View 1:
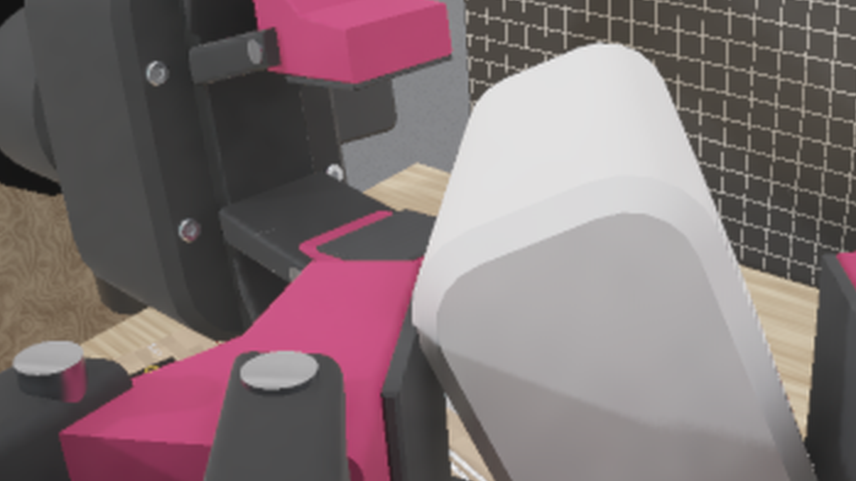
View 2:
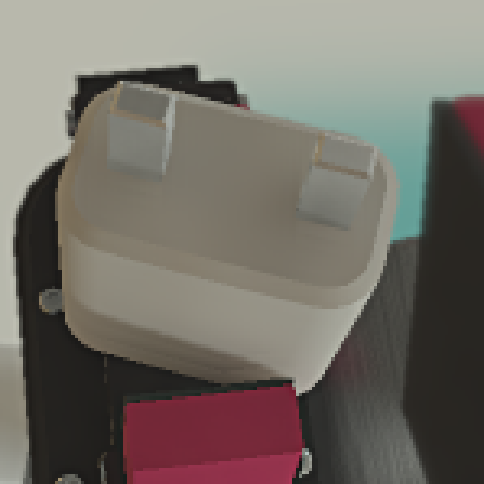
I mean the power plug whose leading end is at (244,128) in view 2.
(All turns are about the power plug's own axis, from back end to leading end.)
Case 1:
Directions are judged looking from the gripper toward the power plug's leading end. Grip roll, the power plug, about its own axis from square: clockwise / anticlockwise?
Anticlockwise
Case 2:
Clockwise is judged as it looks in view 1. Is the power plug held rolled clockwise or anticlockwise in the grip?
Anticlockwise
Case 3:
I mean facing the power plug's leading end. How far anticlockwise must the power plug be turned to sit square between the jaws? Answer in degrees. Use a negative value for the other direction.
22.2
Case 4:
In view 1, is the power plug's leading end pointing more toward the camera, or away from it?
Away
